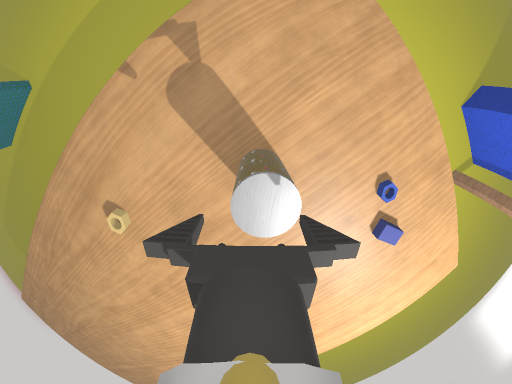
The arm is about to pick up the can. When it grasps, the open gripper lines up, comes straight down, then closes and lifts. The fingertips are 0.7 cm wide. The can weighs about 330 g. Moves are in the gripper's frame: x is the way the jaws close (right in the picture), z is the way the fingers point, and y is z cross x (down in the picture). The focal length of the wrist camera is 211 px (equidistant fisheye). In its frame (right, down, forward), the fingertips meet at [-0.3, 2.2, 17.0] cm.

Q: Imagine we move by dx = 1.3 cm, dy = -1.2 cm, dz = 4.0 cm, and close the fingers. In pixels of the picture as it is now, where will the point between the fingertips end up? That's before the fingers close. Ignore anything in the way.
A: [265, 187]

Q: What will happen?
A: It's held firmly, and lifts cleanly.
